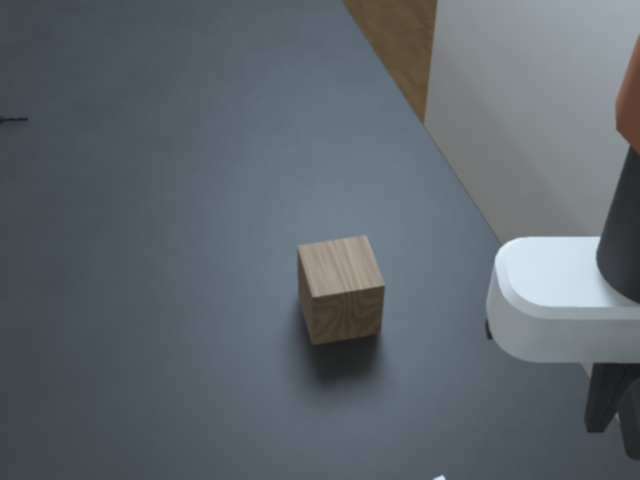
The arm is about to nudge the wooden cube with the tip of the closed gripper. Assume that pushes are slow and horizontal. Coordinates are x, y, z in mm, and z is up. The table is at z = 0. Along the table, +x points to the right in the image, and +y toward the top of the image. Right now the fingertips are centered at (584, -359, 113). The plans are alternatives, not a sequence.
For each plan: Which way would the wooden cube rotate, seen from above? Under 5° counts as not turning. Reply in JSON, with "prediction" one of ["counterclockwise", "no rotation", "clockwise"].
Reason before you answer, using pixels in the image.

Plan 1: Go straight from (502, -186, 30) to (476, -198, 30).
Center of mass: (339, 289)
Path: (402, 290) to (368, 302)
Looking along the push, its line passes 23 mm left of the center of mass.
Pushing on the left turns it clockwise.
Answer: {"prediction": "clockwise"}

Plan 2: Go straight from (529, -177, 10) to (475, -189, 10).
Center of mass: (339, 289)
Path: (436, 299) to (365, 311)
Looking along the push, its line passes 11 mm left of the center of mass.
Pushing on the left turns it clockwise.
Answer: {"prediction": "clockwise"}

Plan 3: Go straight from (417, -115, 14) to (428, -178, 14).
Center of mass: (339, 289)
Path: (289, 237) to (302, 296)
Looking along the push, its line passes 26 mm right of the center of mass.
Pushing on the right turns it counterclockwise.
Answer: {"prediction": "counterclockwise"}
